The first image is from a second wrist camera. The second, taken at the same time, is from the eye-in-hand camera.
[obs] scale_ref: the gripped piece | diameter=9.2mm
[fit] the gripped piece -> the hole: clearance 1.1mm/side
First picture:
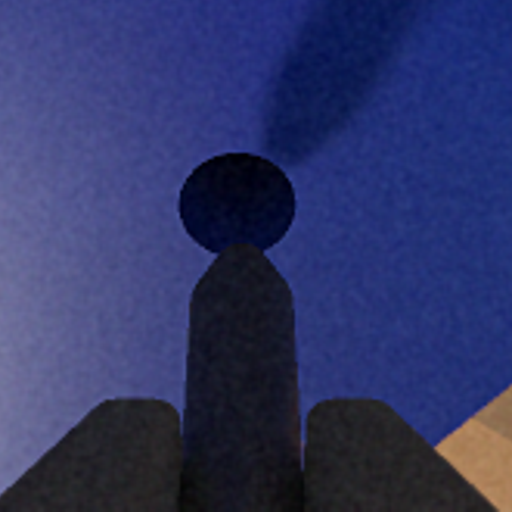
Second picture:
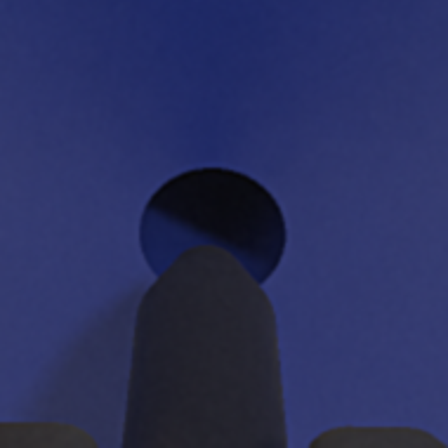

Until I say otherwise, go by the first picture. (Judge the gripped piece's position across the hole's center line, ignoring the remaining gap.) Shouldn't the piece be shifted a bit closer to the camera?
Yes
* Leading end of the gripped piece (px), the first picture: (241, 268)
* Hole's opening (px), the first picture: (237, 205)
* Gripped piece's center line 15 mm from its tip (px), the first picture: (241, 378)
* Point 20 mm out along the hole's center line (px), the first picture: (236, 339)
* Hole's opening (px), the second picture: (212, 234)
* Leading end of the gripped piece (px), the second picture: (206, 277)
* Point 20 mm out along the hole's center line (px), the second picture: (212, 413)
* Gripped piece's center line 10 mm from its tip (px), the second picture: (205, 371)
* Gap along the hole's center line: 8.1 mm
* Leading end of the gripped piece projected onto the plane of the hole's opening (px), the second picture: (206, 218)
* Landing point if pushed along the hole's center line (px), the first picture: (241, 218)
